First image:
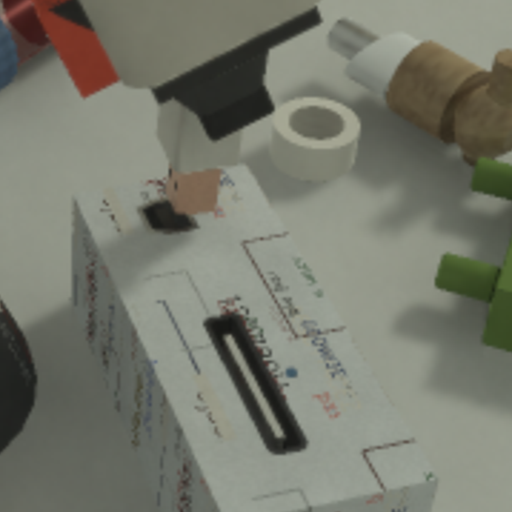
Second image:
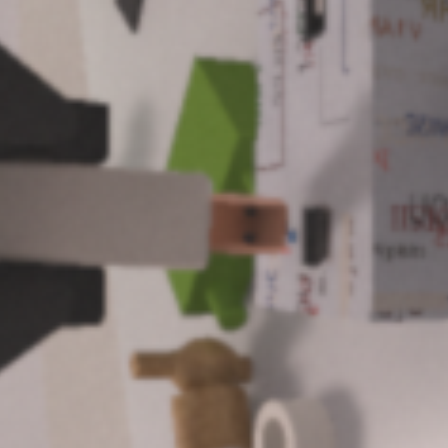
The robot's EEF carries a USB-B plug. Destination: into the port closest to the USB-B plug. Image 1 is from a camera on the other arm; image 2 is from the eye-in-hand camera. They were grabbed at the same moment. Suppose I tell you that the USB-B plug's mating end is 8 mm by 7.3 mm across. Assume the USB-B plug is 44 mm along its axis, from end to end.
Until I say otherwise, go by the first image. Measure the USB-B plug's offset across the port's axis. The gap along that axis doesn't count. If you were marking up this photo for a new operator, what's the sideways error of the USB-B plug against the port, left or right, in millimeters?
Right, 4.0 mm
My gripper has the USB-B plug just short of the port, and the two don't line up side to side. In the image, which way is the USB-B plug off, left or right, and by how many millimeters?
Right, 4.0 mm
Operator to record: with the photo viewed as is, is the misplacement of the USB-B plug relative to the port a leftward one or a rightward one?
Rightward
